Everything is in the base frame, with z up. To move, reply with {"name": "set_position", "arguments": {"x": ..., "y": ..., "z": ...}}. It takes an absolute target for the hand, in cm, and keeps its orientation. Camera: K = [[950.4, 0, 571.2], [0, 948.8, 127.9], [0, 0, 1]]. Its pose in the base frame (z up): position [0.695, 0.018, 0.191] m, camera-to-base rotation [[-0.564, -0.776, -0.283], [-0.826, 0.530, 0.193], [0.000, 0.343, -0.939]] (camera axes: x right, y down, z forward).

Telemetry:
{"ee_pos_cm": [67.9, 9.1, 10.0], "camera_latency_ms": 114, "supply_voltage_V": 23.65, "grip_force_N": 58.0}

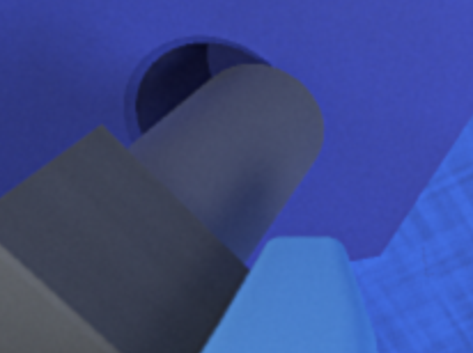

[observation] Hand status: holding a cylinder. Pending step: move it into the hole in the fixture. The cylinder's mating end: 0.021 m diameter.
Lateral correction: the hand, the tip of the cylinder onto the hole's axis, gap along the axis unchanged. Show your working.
Now at [67.9, 9.1, 10.0]
Move by [0.5, 0.7, 0.0]
x: 67.9 + 0.5 = 68.4
y: 9.1 + 0.7 = 9.8
z: 10.0 + 0.0 = 10.0
So: {"name": "set_position", "arguments": {"x": 68.4, "y": 9.8, "z": 10.0}}
